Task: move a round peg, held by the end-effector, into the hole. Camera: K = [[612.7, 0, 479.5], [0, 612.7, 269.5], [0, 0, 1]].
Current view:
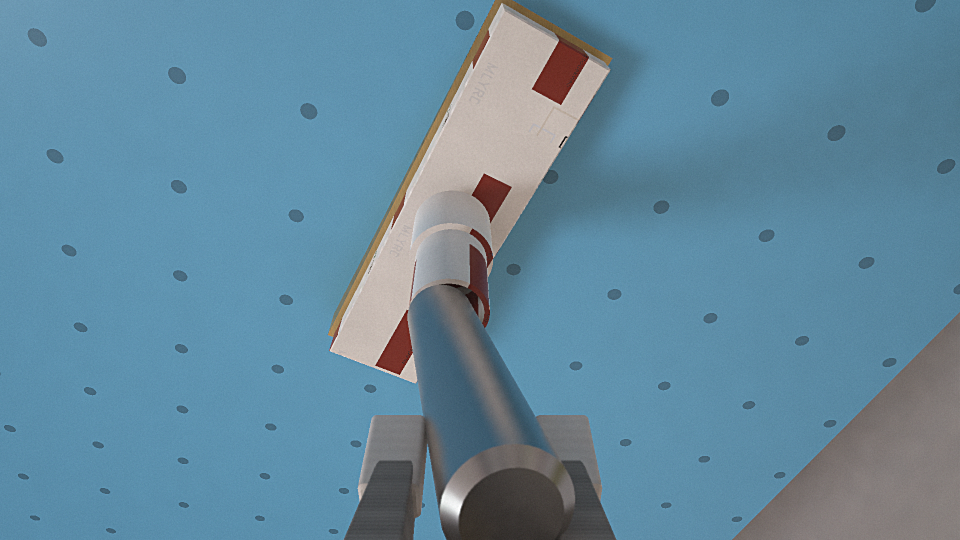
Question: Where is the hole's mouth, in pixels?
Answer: (449, 313)

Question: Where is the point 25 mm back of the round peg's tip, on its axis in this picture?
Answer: (450, 344)

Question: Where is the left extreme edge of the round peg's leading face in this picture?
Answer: (414, 314)

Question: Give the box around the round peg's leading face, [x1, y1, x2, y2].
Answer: [414, 290, 464, 338]

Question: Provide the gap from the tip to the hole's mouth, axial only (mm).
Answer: 2.5

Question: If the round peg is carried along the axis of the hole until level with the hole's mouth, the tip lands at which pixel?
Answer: (439, 309)

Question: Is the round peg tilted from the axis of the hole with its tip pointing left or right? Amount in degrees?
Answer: 7 deg left

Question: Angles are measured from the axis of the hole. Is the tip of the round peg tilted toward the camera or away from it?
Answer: away

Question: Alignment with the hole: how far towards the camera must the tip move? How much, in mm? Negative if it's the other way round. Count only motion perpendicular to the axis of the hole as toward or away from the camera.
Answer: -1.2

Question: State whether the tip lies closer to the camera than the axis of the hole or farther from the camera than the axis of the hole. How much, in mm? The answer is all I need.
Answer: 1.2 mm closer
